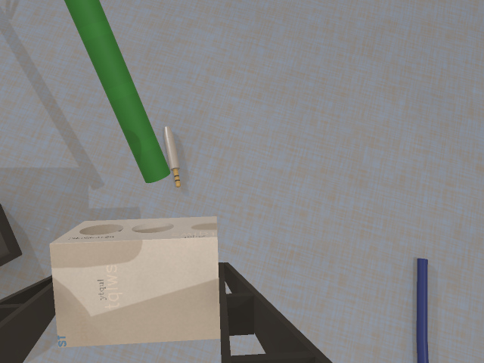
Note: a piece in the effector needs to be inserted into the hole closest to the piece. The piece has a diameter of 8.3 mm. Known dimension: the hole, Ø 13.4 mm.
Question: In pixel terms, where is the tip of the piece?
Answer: (158, 176)
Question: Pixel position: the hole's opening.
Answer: (153, 227)
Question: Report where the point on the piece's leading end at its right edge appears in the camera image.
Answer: (170, 172)
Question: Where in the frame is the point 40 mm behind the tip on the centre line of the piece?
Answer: (101, 45)
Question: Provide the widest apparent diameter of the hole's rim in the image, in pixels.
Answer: 42 px
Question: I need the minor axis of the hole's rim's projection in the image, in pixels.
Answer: 10 px
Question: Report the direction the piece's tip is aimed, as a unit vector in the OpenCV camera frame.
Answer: [0.31, 0.89, 0.34]
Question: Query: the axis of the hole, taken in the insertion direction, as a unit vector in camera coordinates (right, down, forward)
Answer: [0.02, 0.99, 0.12]
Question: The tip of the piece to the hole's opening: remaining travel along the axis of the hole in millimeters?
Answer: 17 mm
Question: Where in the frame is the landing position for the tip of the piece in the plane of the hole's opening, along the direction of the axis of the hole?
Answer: (160, 230)
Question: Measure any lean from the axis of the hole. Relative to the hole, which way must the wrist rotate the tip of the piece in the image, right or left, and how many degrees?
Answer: Left, 19 degrees
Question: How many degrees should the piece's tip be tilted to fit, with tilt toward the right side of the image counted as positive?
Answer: -19°
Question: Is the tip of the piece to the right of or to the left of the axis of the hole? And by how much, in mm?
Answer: right, 2 mm
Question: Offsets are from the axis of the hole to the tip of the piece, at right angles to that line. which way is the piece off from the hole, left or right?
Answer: right
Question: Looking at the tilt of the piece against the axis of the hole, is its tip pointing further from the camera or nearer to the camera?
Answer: further
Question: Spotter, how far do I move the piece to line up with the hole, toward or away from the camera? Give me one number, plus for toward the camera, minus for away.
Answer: -4 mm
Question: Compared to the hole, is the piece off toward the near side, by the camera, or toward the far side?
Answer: Toward the near side, 4 mm.
